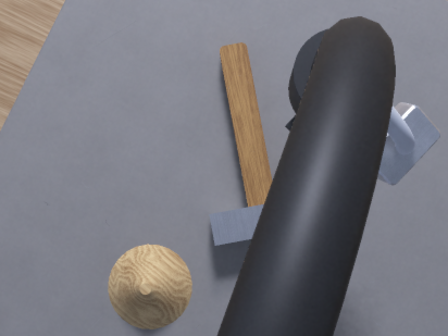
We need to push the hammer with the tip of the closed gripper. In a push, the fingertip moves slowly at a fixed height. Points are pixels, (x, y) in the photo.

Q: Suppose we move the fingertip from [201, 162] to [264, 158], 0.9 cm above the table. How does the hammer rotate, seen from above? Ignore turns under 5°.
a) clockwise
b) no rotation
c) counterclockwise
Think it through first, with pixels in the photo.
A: In the photo, it goes mostly right.
The center of mass is at [259, 213].
The push's line passes above the center of mass.
Pushing right, above the center of mass, turns it clockwise.
Answer: a
